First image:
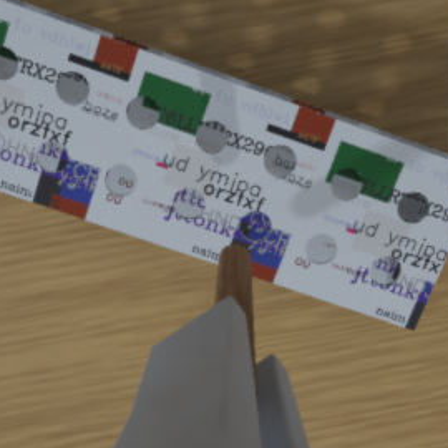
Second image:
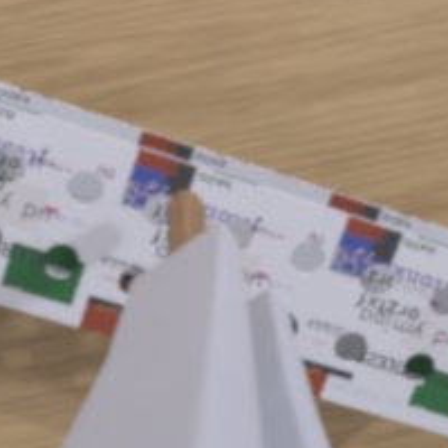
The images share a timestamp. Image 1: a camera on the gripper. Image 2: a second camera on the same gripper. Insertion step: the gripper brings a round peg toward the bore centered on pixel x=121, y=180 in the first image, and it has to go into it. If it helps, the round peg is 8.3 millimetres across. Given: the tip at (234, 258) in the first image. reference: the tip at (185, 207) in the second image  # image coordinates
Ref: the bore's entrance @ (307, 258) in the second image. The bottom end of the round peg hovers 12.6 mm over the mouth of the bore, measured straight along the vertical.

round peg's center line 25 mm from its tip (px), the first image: (233, 294)
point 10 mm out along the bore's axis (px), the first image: (114, 188)
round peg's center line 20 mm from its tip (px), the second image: (188, 235)
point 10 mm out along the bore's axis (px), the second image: (314, 273)
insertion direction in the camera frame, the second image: [-0.07, -0.18, 0.98]
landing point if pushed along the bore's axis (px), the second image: (184, 191)
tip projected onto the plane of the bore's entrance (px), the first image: (234, 244)
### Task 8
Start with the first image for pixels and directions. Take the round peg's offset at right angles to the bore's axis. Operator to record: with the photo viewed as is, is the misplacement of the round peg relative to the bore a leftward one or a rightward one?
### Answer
Rightward
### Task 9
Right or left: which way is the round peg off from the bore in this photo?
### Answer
It's off to the right.
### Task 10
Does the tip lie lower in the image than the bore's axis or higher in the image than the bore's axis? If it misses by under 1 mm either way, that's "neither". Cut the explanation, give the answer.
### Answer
lower
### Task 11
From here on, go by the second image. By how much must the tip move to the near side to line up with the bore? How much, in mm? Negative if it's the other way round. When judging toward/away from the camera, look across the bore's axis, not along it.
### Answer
-25.7
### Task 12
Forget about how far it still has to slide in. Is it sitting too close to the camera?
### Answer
Yes
